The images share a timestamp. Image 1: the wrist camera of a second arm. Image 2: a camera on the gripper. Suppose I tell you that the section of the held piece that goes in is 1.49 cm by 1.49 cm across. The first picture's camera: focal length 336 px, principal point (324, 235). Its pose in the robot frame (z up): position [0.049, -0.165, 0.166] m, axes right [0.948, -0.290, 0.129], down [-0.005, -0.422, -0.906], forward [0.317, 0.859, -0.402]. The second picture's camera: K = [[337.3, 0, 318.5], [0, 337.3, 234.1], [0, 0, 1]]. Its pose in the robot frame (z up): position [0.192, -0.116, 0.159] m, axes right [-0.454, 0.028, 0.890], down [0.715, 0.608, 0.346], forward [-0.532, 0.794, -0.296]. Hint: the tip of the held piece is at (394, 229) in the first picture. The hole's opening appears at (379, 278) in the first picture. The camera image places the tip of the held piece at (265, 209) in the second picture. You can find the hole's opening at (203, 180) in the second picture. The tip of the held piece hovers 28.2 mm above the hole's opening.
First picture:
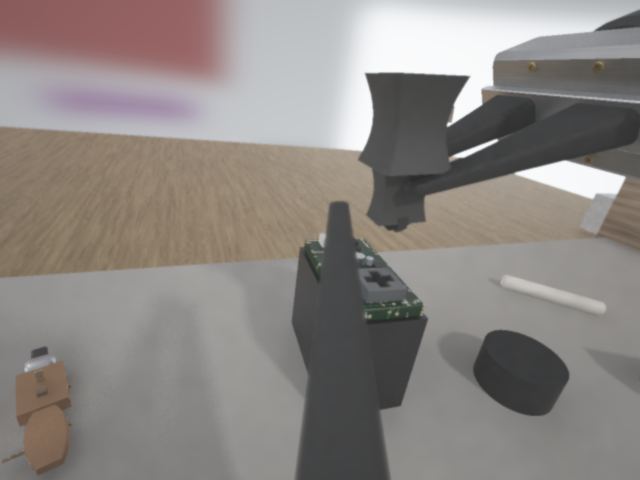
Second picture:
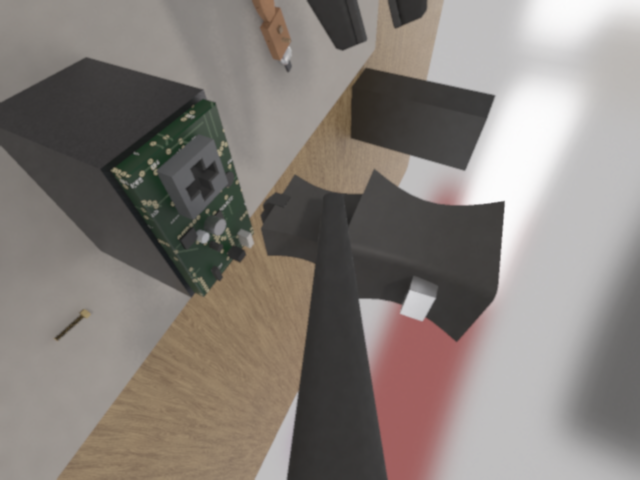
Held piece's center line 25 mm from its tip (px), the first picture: (400, 179)
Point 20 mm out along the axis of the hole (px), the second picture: (248, 197)
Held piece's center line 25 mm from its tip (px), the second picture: (335, 230)
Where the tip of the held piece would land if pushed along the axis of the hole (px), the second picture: (199, 184)
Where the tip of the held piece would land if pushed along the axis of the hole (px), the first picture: (382, 278)
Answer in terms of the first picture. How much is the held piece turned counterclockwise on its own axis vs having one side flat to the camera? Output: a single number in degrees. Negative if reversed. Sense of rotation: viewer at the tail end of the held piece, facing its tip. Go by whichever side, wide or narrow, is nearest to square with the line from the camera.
30
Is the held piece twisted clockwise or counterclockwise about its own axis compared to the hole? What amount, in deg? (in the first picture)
0°
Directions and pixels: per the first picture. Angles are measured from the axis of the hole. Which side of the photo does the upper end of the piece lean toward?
The left.
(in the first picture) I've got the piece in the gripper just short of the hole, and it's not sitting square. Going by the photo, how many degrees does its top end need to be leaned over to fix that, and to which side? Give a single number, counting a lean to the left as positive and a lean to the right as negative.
-5°
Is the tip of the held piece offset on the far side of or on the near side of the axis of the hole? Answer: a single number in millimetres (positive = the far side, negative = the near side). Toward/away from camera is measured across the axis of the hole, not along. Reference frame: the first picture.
1.2
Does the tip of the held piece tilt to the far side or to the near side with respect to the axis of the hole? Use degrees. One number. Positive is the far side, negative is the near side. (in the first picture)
2
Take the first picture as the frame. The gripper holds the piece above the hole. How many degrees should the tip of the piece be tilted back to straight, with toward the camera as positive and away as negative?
+2°
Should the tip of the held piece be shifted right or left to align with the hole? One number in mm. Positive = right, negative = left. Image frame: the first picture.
-1.7
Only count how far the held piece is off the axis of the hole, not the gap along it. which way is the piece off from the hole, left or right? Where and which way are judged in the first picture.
right
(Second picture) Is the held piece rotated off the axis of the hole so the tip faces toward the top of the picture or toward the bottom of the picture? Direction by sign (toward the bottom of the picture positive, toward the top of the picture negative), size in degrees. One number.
4
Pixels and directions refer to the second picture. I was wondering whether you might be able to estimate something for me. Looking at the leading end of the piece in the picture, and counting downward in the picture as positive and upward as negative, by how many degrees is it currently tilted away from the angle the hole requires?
+4°
